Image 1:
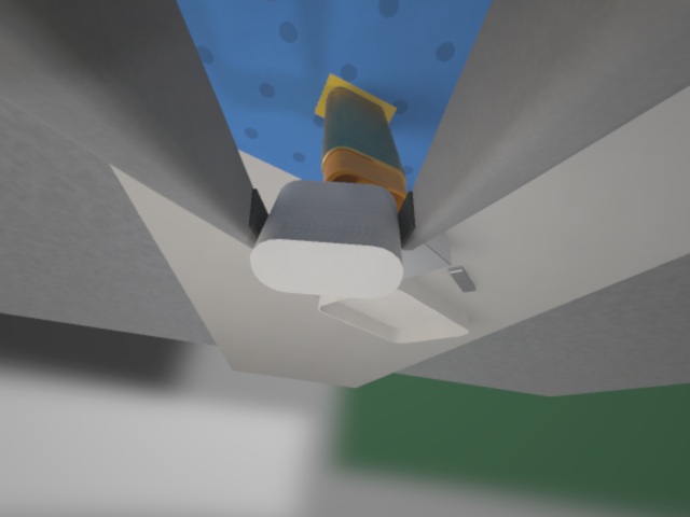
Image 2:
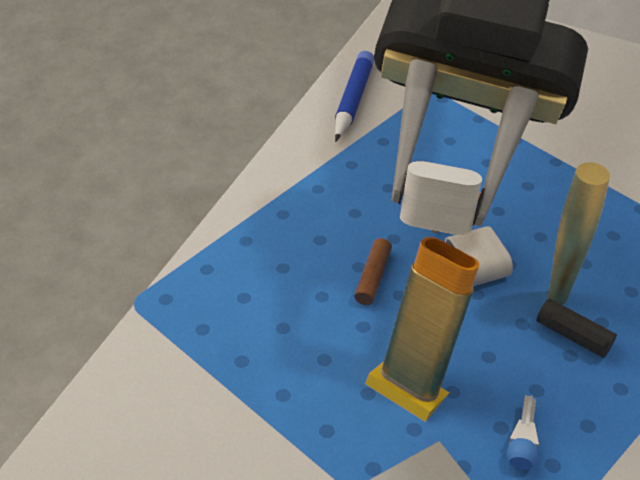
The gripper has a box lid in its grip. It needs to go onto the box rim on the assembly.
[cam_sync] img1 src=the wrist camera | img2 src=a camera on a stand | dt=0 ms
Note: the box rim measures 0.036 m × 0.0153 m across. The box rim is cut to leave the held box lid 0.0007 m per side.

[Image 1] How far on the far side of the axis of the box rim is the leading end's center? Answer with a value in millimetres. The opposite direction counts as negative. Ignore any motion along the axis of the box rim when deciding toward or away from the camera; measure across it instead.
-7

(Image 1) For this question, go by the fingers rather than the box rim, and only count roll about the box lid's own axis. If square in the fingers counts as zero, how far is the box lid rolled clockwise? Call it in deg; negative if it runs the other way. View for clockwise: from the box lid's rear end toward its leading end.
0

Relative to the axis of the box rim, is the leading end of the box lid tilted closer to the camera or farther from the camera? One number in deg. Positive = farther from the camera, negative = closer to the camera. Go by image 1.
3

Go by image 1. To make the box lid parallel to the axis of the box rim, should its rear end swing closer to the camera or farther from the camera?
farther

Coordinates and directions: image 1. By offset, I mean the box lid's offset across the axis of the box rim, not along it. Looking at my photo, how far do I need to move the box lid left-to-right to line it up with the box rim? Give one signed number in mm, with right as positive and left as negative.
+12 mm

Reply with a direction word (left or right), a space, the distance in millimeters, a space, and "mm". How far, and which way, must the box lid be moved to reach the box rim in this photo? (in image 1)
right 12 mm

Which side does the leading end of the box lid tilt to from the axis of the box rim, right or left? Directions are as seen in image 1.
right

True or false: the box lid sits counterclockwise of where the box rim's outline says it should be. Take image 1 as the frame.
True.

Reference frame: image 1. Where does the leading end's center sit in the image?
(336, 208)

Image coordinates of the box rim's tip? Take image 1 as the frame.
(368, 199)

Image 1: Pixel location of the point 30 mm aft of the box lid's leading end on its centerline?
(326, 269)

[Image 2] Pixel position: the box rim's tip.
(449, 253)

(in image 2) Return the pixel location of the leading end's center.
(435, 222)

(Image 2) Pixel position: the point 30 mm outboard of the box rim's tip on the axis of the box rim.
(464, 208)

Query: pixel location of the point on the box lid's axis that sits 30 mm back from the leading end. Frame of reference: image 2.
(444, 174)

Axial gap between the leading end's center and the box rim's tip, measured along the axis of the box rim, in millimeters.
13 mm

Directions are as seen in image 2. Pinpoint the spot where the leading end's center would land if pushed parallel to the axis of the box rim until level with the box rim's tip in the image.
(429, 242)

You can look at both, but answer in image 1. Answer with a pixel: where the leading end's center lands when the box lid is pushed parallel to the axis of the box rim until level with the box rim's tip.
(336, 187)
